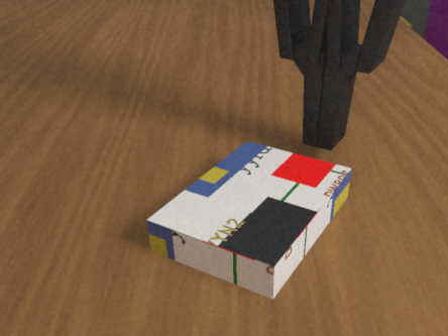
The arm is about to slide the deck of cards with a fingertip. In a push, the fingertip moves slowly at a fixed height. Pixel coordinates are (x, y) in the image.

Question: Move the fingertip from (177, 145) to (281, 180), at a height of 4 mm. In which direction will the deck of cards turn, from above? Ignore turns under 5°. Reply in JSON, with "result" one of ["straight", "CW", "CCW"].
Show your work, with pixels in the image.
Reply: In the image, it goes mostly right.
The center of mass is at (257, 207). Projected to the push's height, it's at (257, 214).
The push's line passes above the center of mass.
Pushing right, above the center of mass, turns it clockwise.
Answer: {"result": "CW"}
